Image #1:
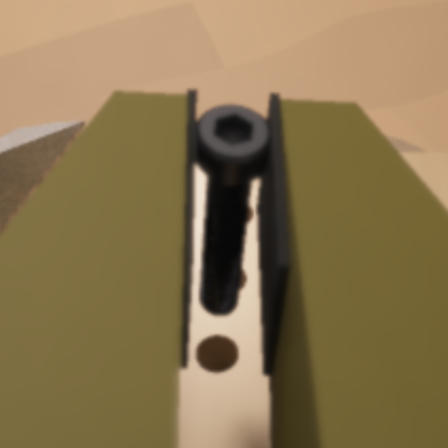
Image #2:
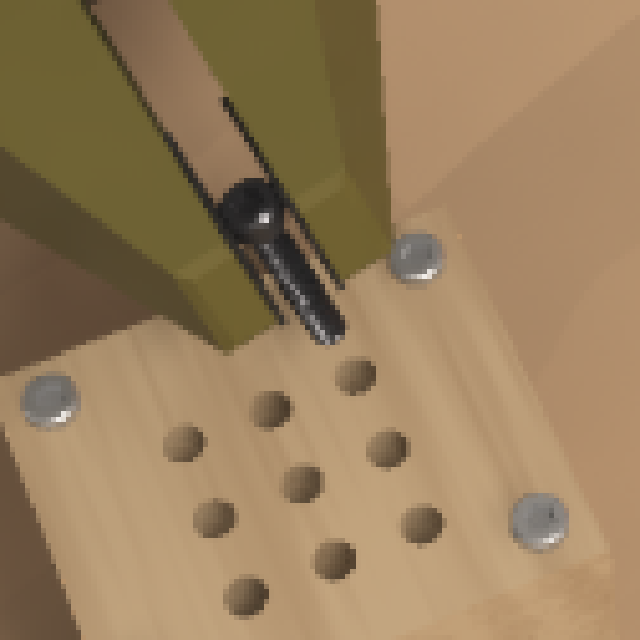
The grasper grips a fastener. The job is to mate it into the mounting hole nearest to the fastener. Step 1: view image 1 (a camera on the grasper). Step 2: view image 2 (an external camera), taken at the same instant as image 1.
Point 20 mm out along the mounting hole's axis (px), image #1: (187, 223)
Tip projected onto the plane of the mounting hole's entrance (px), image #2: (339, 376)
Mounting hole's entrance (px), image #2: (355, 375)
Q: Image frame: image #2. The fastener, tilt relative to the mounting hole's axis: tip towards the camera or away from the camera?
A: Towards
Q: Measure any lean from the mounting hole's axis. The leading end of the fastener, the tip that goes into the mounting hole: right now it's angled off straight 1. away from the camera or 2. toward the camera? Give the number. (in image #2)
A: 2
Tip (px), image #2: (329, 331)
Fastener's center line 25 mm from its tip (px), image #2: (249, 206)
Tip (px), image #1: (218, 299)
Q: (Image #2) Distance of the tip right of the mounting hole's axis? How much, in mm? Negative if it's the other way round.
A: -2
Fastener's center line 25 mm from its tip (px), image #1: (233, 135)
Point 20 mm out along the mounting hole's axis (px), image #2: (335, 279)
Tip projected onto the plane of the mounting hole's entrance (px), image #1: (231, 359)
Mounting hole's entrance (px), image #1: (217, 353)
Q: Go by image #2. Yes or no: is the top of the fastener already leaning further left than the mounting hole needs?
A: yes
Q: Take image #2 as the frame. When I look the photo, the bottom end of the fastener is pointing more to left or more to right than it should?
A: right
